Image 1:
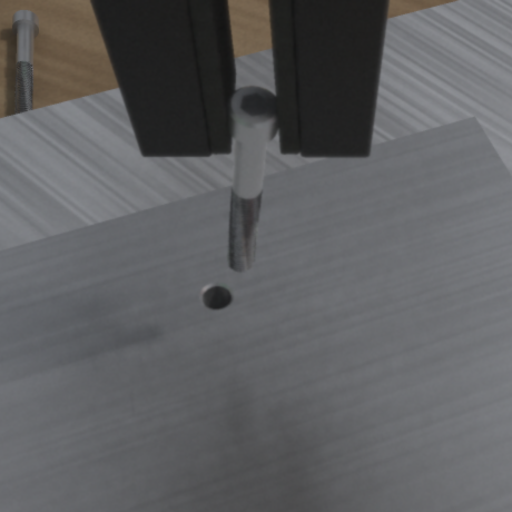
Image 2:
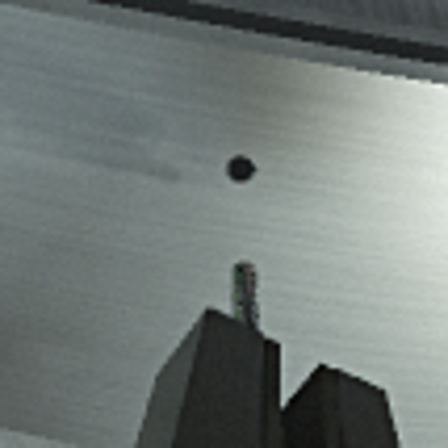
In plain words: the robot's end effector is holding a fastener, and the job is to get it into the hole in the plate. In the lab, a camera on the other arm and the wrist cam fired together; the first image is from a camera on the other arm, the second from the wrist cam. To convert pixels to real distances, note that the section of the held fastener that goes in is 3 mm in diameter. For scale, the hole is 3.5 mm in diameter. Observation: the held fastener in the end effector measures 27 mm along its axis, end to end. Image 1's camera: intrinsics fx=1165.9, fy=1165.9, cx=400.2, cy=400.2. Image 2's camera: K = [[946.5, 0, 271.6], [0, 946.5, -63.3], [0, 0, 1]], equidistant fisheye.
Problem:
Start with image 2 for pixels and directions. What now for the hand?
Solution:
Tilt the fastener's back end 3 degrees to the left and 10 degrees nearer to the camera, pivoting on its tip. Move the fastener 1.2 mm to the left and 6.8 mm nearer to the camera. Then push it straight in.
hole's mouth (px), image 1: (216, 296)
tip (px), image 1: (240, 261)
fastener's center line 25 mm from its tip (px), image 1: (253, 115)
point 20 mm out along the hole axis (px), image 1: (197, 182)
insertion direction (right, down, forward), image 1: [-0.03, 0.53, 0.85]
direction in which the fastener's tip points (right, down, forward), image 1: [-0.17, 0.41, 0.89]
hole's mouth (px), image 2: (240, 170)
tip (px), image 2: (244, 269)
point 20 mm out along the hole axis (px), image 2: (235, 249)
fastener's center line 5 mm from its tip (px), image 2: (245, 298)
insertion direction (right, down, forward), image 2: [0.00, -0.21, 0.98]
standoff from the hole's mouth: 13.4 mm
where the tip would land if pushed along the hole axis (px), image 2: (246, 216)
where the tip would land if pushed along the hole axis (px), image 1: (250, 332)
